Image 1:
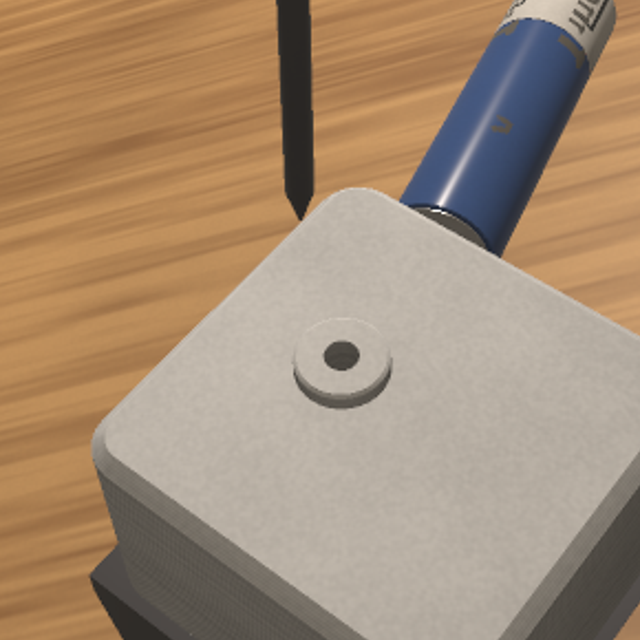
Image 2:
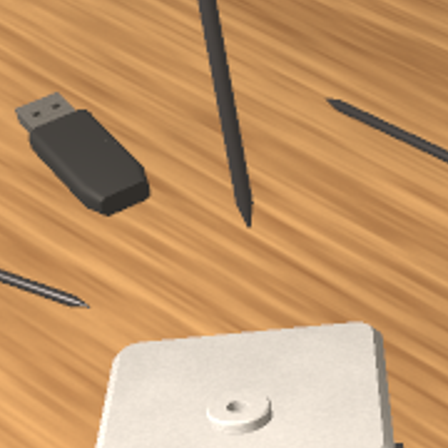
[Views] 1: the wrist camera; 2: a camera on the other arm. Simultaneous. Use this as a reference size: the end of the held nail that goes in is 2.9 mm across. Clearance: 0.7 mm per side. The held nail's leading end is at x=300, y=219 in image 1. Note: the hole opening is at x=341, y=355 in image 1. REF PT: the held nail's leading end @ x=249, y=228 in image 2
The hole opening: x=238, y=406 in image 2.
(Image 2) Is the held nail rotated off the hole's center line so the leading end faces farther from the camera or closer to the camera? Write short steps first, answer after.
If it were straight, the held nail would be seen about 67° from end-on
It's seen about 69° from end-on
Its rear end leans 69 - 67 = 2° farther from the camera, so its leading end points closer to the camera
So: Closer
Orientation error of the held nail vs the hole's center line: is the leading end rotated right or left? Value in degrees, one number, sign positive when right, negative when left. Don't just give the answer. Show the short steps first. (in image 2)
Leading end at x=249, y=228
30 mm back along its center line: x=215, y=47
If it were straight, that would be at x=220, y=48
The difference has a component of 4.7 px left
At about 6.5 px/mm, that's 4.7 / 6.5 = 0.7 mm
Its rear end leans asin(0.7 / 30) = 1° that way, so its leading end points right
So: 1
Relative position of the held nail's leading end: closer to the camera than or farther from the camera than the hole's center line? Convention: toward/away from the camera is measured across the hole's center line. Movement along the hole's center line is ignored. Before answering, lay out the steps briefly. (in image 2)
Image 2: leading end at x=249, y=228, hole at x=238, y=406
Image 1: leading end at x=300, y=219, hole at x=341, y=355
Let g be the gap along the axis, d the offset away from image 2's camera, and s the offset to the right in image 2
s ≈ 6.8 mm
In image 2 it looks 29.0 mm out along the axis: 0.87 g + 0.49 d - 0.01 s = 29.0
In image 1 it looks -3.0 mm across the axis (right is positive): 0.81 d - 0.59 s = -3.0
Solving: g = 32.7 mm, d = 1.2 mm
So: Farther
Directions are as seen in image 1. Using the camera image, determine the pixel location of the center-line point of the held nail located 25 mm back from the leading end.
x=294, y=33
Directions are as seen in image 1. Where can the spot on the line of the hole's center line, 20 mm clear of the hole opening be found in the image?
x=333, y=247
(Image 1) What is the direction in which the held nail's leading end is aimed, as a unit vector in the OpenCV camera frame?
[0.02, 0.67, 0.74]
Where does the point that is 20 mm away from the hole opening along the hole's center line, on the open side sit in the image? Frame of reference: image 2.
x=220, y=304
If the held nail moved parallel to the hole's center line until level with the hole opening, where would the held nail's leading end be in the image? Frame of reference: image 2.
x=276, y=397
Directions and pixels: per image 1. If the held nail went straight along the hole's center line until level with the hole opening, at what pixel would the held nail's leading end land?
x=318, y=403
